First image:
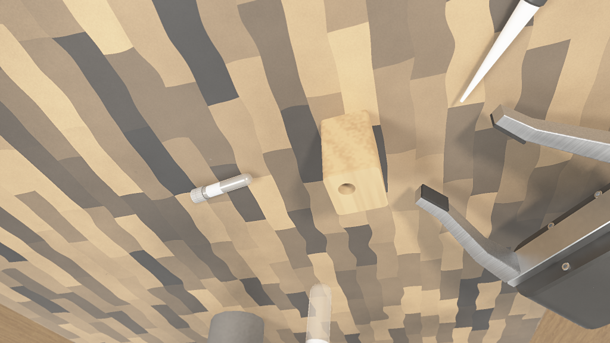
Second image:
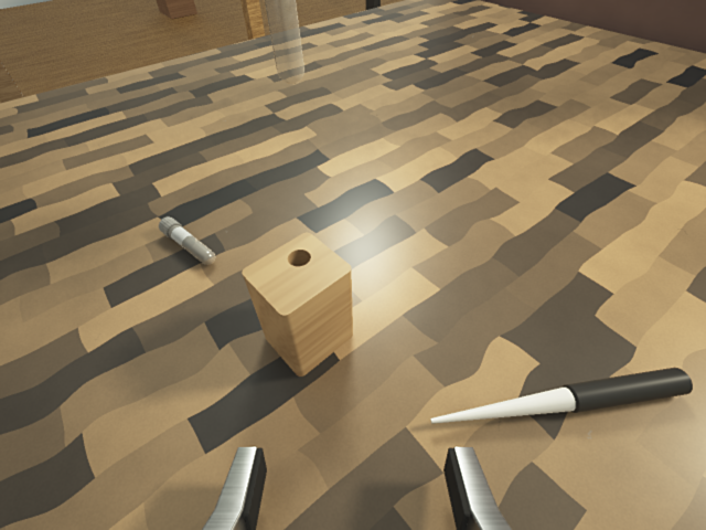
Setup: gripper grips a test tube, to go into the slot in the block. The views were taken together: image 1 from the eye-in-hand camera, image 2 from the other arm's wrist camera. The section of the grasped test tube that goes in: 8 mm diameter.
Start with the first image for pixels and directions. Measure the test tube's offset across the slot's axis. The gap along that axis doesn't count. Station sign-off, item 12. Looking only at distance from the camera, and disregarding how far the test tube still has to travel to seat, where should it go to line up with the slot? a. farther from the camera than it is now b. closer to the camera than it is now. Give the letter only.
a
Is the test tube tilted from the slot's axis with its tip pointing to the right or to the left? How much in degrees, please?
5.2° right
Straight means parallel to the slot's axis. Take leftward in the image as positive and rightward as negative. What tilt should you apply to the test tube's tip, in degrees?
5.2°
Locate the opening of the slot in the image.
(346,189)
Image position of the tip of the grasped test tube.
(321,283)
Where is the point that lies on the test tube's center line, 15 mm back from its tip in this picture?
(318,323)
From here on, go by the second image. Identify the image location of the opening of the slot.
(299,257)
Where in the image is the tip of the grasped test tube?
(292,83)
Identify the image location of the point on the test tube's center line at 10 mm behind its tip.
(286,45)
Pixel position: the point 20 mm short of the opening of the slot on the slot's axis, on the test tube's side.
(292,217)
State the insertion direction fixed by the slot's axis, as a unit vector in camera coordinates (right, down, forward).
[0.03, 0.68, 0.74]
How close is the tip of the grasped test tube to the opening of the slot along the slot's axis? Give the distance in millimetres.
57.0 mm
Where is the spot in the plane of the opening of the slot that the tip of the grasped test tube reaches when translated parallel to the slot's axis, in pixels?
(311,226)
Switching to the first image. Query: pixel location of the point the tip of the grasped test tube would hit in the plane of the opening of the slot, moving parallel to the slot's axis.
(318,174)
